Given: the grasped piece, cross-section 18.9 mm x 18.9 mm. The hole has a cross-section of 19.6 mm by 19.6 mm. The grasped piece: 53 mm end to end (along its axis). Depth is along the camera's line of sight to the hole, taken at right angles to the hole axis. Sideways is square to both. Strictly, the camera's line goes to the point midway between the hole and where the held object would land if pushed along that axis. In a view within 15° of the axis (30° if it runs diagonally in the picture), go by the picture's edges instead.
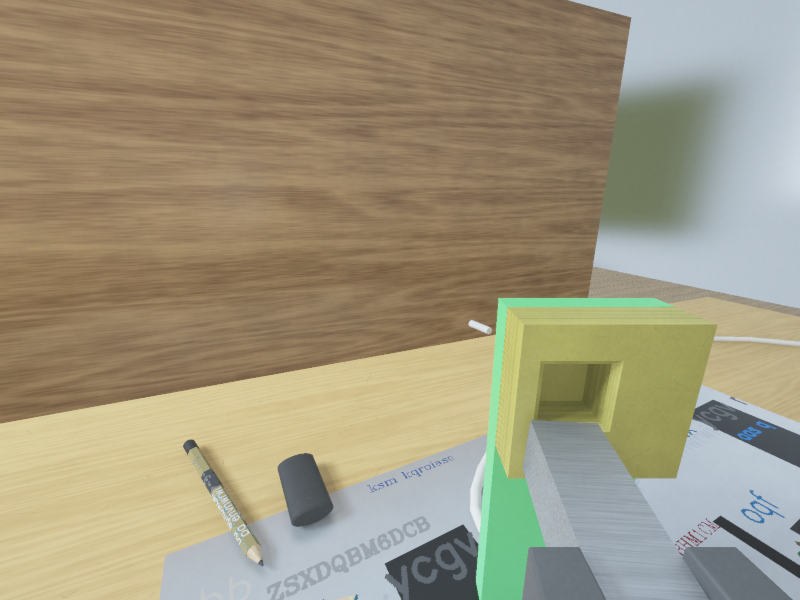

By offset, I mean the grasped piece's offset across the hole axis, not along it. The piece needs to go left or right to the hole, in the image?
Right
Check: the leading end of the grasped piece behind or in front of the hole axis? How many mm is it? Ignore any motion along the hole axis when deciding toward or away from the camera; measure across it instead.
10 mm behind
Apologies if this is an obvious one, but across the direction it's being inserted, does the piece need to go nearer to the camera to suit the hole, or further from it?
nearer
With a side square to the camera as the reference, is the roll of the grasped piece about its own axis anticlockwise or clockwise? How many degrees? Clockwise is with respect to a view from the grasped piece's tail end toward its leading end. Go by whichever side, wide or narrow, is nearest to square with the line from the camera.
27° clockwise
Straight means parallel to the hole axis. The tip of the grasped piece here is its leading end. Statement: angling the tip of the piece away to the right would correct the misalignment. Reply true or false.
false
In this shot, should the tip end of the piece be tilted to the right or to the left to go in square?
It should be tilted to the left.
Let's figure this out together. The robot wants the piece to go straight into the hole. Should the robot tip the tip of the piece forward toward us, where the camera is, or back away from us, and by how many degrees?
Back away from us, 2 degrees.
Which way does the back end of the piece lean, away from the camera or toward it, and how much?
Away from the camera, 2 degrees.
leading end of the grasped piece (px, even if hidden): (558, 445)
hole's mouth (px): (576, 397)
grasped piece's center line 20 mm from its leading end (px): (585, 506)
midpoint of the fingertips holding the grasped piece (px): (622, 593)
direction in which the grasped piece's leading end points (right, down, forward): [0.08, -0.38, 0.92]
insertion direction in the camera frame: [0.00, -0.28, 0.96]
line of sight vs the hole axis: 40°
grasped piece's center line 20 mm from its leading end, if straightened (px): (592, 500)
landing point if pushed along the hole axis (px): (555, 441)
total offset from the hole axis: 16 mm
